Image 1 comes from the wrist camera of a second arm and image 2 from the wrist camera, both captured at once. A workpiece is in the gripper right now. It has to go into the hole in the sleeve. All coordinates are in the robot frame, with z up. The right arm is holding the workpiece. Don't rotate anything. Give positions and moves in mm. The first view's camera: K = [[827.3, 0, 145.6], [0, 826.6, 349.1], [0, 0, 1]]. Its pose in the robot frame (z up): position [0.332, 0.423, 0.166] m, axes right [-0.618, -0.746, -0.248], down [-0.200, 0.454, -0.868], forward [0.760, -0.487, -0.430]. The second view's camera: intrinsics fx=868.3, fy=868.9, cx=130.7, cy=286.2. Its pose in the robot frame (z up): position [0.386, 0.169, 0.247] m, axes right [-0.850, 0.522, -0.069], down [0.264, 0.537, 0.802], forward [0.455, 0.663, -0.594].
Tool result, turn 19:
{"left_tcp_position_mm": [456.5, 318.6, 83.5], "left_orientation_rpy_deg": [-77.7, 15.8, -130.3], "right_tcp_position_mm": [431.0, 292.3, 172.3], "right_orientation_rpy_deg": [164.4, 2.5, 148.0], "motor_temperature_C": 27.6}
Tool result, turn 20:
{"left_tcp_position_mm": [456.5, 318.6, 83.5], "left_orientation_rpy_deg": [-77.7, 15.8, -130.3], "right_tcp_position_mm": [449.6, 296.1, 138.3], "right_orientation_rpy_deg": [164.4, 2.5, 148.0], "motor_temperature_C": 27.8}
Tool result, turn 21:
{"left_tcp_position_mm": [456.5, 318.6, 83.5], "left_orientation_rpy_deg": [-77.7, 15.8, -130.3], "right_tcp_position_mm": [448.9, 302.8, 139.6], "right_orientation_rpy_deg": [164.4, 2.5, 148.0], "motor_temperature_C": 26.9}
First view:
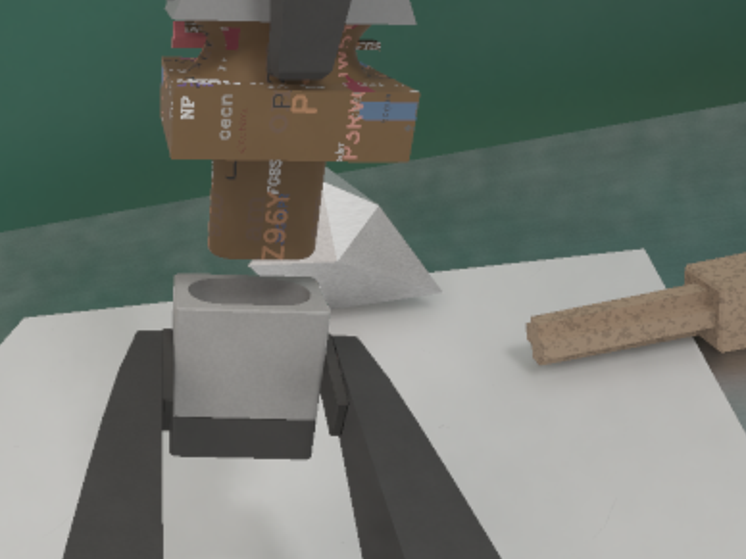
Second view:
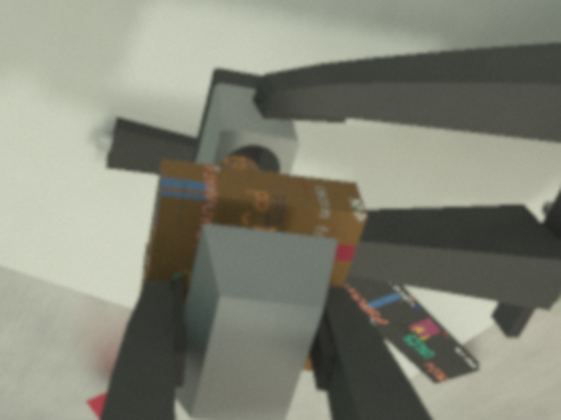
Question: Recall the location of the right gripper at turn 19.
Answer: [431.0, 292.3, 172.3]
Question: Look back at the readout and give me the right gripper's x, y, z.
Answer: [448.9, 302.8, 139.6]
